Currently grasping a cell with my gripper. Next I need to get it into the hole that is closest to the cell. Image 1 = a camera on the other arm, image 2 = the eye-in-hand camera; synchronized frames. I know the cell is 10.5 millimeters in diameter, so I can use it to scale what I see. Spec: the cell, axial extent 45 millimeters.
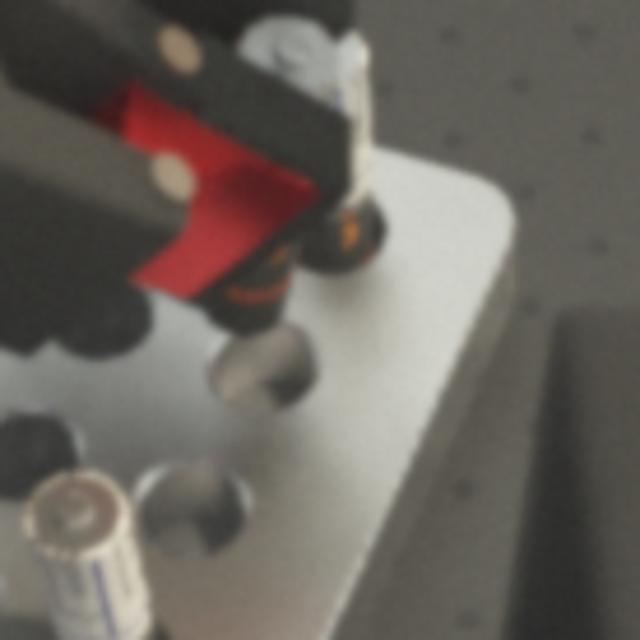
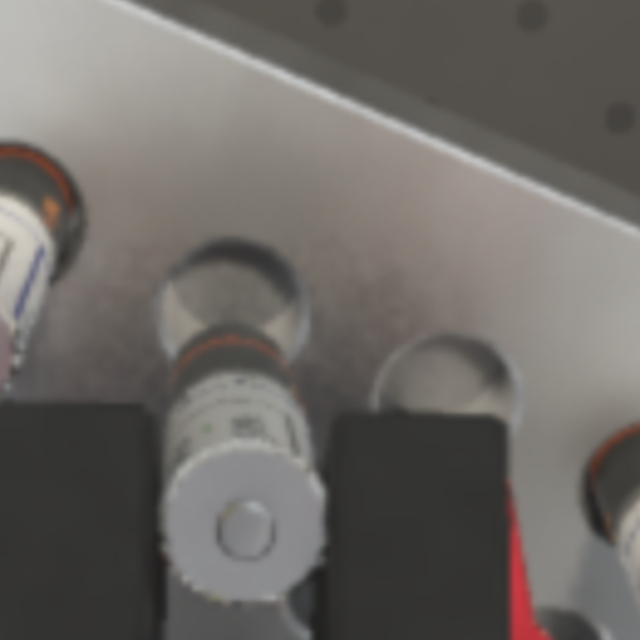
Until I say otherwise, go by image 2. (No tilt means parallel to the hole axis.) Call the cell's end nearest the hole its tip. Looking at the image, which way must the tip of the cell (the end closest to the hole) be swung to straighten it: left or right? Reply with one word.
right

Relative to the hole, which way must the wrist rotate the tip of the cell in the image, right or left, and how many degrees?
Right, 2 degrees

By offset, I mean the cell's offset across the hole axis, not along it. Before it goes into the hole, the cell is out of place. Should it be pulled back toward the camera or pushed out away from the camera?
Pulled back

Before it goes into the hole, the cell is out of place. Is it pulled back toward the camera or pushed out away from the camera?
Pushed out

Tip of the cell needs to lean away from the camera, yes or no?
No

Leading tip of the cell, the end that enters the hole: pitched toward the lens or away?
Away
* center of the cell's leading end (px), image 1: (242, 301)
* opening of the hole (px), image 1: (263, 365)
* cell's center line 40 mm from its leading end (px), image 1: (284, 81)
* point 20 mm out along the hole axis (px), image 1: (251, 264)
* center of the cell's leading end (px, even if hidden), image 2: (230, 383)
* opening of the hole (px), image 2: (232, 313)
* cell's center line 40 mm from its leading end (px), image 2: (243, 509)
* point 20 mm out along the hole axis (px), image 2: (228, 396)
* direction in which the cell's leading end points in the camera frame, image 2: [-0.03, -0.28, 0.96]
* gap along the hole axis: 12.9 mm
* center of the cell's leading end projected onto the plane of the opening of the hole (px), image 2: (232, 330)
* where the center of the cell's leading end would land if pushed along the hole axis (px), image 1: (250, 365)

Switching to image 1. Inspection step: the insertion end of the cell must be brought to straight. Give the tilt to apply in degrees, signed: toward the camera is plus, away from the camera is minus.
3°

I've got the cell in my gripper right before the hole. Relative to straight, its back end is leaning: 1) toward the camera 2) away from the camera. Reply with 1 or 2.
1
